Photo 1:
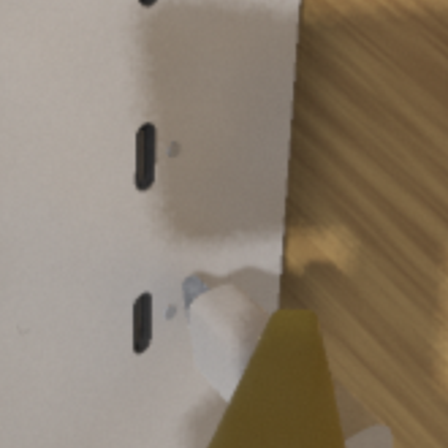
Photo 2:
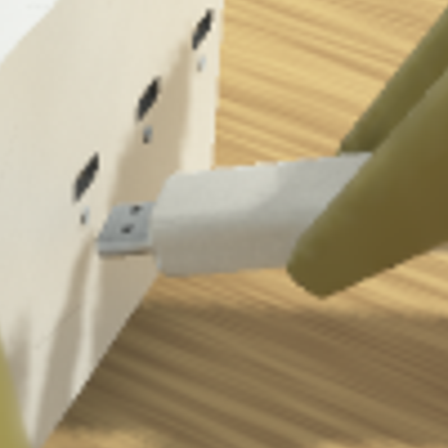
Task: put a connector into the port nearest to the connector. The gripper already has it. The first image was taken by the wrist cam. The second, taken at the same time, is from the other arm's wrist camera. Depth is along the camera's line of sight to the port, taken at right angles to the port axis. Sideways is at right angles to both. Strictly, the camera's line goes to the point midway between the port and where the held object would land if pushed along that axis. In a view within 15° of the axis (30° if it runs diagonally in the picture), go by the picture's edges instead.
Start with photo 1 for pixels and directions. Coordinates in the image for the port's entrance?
(142, 323)
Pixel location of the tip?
(192, 301)
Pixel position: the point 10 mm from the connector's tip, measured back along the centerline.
(227, 337)
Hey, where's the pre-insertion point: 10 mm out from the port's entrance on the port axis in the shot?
(195, 354)
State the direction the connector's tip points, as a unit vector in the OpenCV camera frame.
[-0.57, -0.35, 0.74]
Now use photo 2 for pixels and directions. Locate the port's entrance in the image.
(85, 178)
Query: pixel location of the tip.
(106, 232)
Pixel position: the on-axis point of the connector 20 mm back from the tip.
(282, 214)
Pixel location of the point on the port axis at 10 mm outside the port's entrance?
(176, 193)
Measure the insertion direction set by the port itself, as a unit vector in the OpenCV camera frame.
[-0.95, -0.15, 0.26]
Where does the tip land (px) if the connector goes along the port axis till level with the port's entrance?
(87, 228)
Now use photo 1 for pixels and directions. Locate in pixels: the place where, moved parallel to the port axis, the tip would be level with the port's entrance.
(181, 295)
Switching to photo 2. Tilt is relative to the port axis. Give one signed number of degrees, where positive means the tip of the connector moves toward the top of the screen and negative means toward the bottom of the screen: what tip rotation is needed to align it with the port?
15
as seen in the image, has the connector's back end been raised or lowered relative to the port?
it's been raised.
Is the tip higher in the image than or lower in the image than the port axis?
lower
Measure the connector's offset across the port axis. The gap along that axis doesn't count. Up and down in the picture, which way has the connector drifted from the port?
Down
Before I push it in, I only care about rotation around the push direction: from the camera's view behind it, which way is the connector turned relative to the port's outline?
Counterclockwise
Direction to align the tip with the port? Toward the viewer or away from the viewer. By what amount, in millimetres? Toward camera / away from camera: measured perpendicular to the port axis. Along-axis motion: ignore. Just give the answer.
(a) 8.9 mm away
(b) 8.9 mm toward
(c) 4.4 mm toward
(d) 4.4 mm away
c
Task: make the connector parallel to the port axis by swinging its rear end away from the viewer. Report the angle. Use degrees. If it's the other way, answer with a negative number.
8
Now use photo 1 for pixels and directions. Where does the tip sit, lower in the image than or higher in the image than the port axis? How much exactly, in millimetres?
higher, 5.6 mm
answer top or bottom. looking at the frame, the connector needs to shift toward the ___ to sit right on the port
bottom
